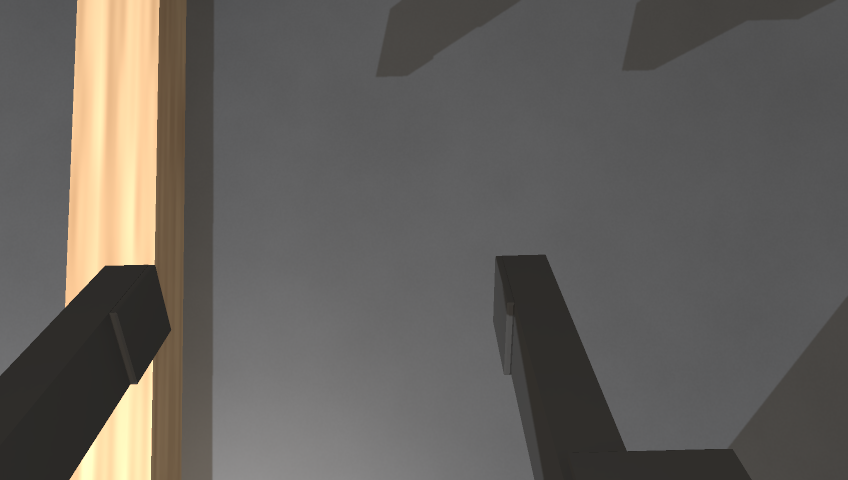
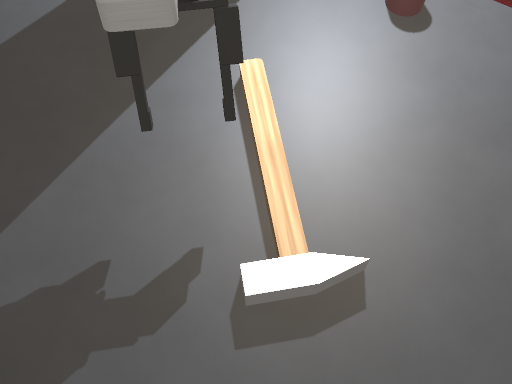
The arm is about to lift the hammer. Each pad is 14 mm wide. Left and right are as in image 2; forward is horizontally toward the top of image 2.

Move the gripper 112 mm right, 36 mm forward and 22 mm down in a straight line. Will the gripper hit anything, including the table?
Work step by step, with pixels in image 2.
Path of the gripper's tip: (189, 123) to (316, 105)
Height above the table: 83 mm to 61 mm
Nothing is in the way.
Answer: No.
